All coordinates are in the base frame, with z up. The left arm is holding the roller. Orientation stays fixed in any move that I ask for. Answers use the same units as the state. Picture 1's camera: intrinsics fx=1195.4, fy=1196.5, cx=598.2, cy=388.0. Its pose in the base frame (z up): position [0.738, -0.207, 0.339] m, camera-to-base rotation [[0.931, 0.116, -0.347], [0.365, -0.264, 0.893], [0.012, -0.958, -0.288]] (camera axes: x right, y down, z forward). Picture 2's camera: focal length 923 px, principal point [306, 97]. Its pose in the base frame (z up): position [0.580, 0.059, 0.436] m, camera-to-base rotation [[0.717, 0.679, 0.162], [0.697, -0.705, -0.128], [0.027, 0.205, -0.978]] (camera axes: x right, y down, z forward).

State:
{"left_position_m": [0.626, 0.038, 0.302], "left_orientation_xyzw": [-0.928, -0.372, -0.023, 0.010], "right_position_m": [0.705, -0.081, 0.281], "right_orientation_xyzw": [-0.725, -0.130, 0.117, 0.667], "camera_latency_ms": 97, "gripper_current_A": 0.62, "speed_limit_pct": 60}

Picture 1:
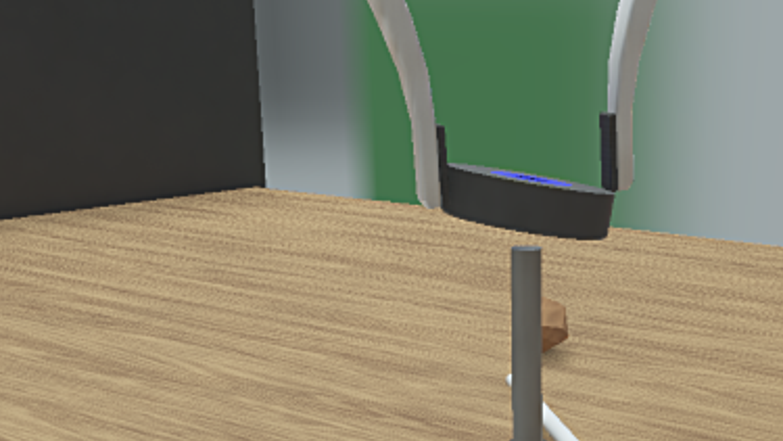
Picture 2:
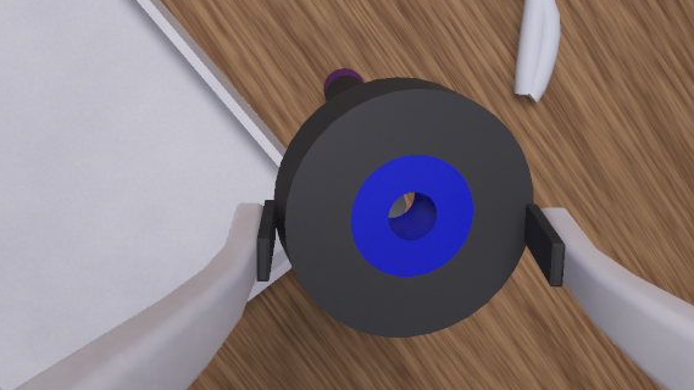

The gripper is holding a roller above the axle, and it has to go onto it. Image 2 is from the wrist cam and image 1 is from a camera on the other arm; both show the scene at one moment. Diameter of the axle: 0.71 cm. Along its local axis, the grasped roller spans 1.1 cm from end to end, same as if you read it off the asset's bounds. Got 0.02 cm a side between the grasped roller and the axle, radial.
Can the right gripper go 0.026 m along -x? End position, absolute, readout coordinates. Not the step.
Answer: [0.679, -0.081, 0.281]
